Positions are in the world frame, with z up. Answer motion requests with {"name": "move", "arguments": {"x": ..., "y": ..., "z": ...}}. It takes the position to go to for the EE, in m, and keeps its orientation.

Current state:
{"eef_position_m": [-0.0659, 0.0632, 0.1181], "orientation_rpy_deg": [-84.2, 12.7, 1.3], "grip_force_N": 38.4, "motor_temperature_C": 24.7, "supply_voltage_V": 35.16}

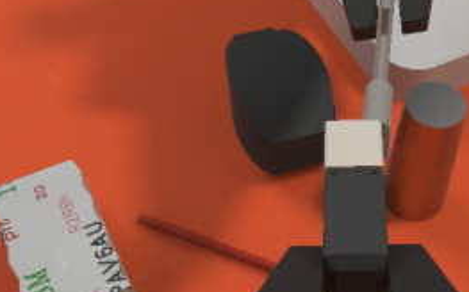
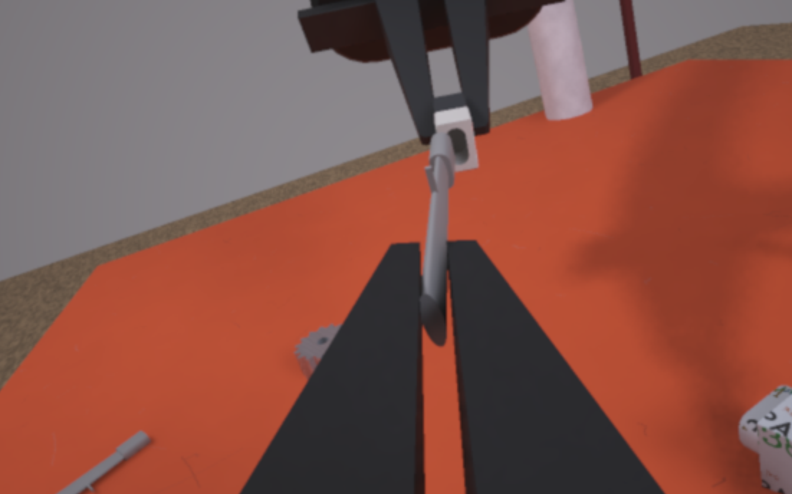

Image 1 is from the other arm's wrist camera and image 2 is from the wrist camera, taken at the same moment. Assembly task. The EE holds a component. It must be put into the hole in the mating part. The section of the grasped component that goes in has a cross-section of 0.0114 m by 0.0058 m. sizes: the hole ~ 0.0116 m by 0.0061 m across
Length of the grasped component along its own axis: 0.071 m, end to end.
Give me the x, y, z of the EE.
[-0.0659, 0.0632, 0.1181]
